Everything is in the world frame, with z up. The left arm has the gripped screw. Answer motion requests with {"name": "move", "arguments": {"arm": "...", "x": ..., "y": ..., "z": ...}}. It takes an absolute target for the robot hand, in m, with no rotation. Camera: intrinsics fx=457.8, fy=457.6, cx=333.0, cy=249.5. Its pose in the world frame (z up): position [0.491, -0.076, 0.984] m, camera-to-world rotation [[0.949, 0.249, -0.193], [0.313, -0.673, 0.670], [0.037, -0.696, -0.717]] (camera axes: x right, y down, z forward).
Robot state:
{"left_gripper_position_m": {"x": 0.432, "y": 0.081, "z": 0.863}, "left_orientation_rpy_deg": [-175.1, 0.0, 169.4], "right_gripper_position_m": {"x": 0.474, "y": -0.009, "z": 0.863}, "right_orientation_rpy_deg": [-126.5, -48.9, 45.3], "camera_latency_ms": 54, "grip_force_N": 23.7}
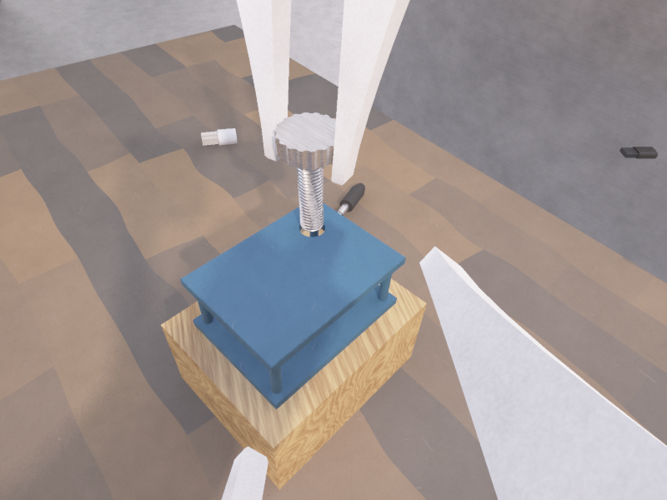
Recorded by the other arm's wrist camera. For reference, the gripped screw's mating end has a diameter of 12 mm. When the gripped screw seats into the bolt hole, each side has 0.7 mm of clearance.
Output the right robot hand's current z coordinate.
0.863
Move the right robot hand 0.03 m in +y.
{"name": "move", "arguments": {"arm": "right", "x": 0.474, "y": 0.021, "z": 0.863}}
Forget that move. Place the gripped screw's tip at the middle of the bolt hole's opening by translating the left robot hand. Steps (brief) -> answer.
Now at {"x": 0.432, "y": 0.081, "z": 0.863}
Move by {"x": 0.000, "y": 0.000, "z": -0.003}
x: 0.432 + 0.000 = 0.432
y: 0.081 + 0.000 = 0.081
z: 0.863 - 0.003 = 0.860
Final answer: {"name": "move", "arguments": {"arm": "left", "x": 0.432, "y": 0.081, "z": 0.860}}
